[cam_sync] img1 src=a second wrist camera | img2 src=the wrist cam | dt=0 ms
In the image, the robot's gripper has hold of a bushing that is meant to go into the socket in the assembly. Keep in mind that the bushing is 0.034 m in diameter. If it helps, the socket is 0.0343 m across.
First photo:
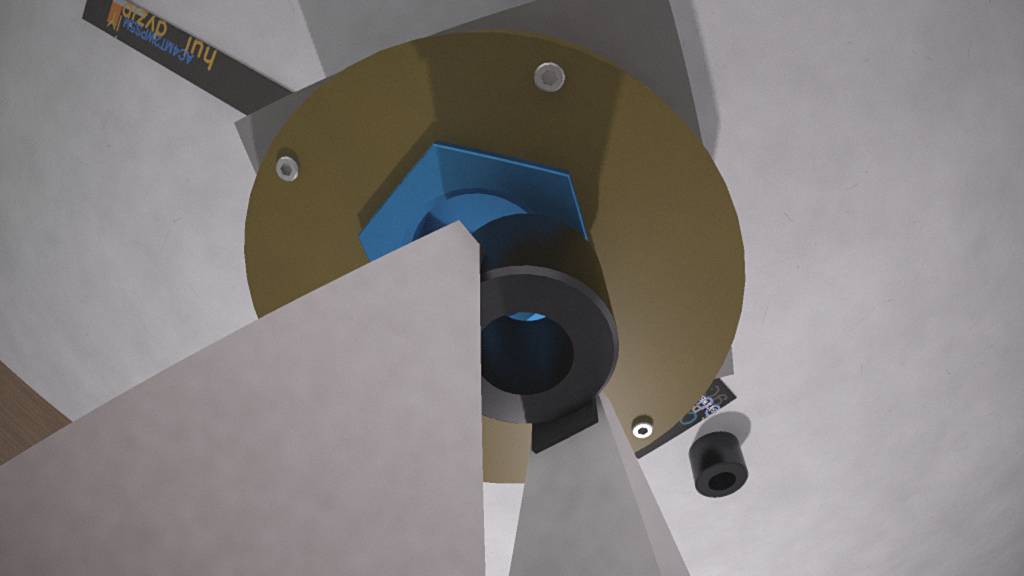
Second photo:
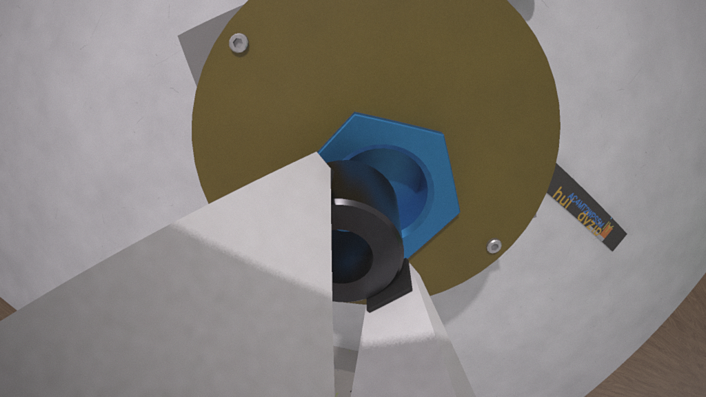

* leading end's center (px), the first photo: [526, 286]
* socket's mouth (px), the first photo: [478, 264]
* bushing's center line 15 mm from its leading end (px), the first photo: [525, 320]
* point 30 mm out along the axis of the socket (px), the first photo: [454, 334]
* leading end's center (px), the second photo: [345, 208]
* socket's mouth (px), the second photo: [380, 196]
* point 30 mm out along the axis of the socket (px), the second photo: [389, 242]
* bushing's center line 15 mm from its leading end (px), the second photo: [342, 233]
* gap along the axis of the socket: 9.5 mm
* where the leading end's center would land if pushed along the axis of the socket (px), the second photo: [346, 196]
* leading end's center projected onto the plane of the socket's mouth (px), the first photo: [529, 266]

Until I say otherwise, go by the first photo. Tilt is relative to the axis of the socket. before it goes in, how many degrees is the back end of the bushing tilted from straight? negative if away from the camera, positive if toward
+3°

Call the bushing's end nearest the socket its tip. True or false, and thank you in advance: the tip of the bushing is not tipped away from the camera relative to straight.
False

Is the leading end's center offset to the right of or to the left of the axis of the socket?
right

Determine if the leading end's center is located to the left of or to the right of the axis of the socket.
right

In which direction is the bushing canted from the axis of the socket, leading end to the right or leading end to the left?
left

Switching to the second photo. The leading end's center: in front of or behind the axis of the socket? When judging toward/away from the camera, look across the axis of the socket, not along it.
in front

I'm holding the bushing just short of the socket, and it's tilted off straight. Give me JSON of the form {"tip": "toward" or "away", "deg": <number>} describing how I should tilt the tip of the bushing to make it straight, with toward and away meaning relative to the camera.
{"tip": "away", "deg": 2}

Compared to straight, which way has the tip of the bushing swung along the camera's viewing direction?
Toward the camera
